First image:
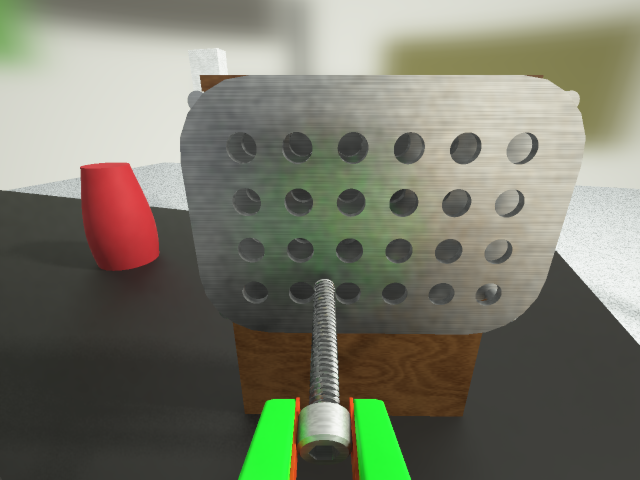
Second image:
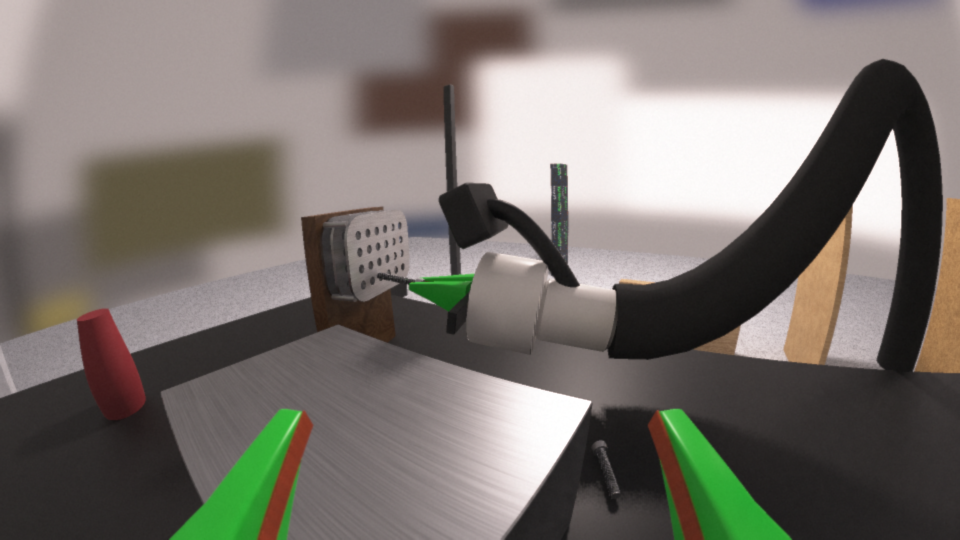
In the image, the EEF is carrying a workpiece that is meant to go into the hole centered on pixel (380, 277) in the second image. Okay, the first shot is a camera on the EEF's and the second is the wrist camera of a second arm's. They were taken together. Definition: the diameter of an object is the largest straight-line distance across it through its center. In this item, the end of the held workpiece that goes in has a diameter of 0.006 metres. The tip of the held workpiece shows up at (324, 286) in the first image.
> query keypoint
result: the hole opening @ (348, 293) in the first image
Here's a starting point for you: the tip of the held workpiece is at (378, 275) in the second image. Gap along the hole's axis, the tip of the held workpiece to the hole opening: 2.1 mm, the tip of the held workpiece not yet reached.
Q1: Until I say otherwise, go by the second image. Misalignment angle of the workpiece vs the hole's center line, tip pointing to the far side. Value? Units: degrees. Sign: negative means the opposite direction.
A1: -3.1
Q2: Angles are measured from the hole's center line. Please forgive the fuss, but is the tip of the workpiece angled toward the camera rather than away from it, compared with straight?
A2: Yes
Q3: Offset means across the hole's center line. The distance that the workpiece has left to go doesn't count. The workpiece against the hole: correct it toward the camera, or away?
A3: away
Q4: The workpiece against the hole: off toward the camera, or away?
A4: toward the camera
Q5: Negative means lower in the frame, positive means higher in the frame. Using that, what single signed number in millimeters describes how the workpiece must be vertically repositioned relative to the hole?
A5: -1.5 mm
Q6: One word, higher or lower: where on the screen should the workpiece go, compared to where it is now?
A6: lower
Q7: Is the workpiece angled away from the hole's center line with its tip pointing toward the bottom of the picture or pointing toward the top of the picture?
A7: up
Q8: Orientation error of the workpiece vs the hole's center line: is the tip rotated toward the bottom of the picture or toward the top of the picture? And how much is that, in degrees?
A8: 8.0° up
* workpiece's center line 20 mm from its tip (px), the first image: (324, 342)
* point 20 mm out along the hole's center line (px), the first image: (352, 338)
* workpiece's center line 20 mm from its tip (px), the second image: (398, 279)
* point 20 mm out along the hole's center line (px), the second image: (400, 277)
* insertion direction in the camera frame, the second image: [-0.96, -0.03, 0.28]
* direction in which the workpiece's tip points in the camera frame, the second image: [-0.96, -0.17, 0.23]
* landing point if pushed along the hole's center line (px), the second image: (376, 275)
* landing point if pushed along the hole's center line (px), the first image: (324, 282)
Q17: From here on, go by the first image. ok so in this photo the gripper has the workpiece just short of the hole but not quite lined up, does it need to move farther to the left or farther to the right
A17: farther to the right
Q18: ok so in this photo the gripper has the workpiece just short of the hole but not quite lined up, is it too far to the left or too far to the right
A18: too far to the left
